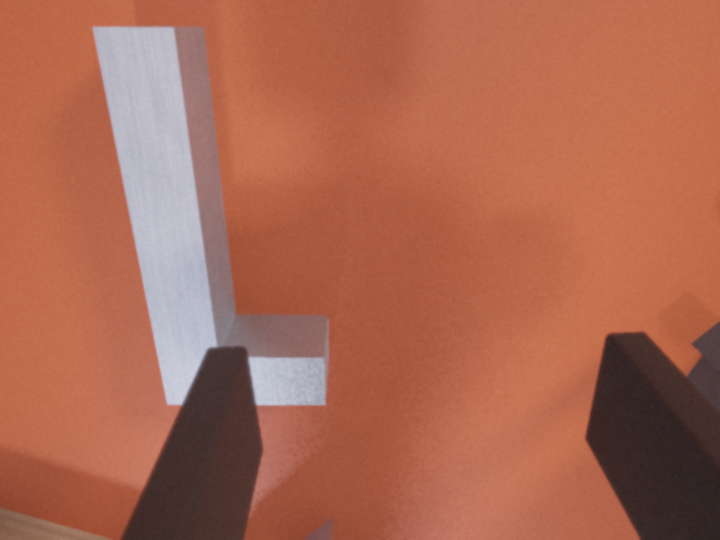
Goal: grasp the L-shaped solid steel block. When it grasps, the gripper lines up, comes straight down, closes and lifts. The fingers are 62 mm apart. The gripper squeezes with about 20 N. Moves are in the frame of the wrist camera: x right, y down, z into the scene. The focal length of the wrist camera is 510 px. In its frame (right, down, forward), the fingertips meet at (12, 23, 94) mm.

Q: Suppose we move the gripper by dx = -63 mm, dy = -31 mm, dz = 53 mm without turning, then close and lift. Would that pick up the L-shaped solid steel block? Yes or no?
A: Yes

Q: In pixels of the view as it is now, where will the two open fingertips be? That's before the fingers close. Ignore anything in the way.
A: (75, 245) and (290, 237)

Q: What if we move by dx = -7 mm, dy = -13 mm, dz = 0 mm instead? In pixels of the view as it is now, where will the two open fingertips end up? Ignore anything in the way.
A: (221, 329) and (556, 317)
